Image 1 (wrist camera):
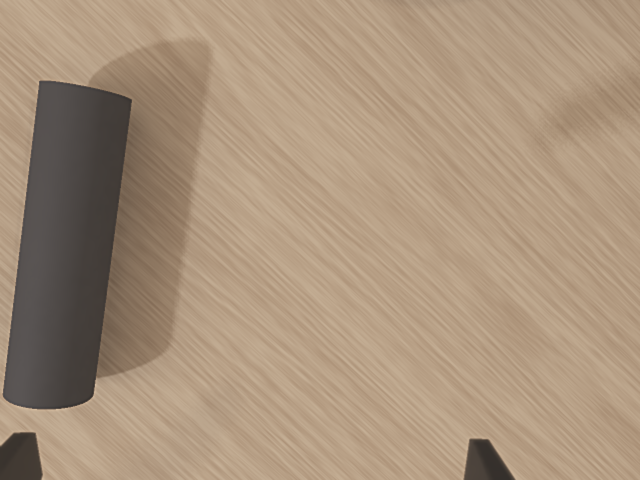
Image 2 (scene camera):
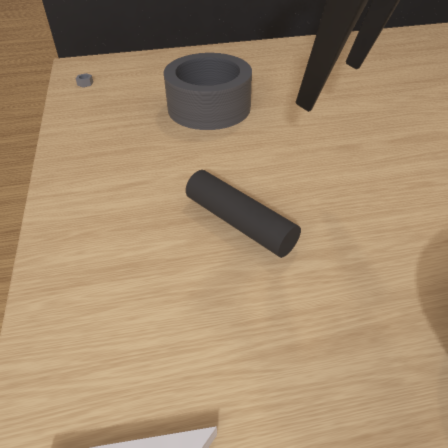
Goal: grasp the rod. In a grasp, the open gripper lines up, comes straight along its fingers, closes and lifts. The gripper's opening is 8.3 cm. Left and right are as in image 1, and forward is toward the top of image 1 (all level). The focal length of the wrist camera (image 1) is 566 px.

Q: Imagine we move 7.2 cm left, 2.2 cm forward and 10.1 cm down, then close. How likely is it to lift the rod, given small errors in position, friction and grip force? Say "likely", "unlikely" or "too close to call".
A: likely

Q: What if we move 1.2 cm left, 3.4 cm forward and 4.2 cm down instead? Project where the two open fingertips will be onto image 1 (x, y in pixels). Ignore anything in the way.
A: (65, 255) and (381, 262)

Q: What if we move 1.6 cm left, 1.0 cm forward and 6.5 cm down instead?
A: (86, 325) and (357, 330)

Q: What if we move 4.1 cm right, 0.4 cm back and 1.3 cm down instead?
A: (256, 444) and (633, 450)
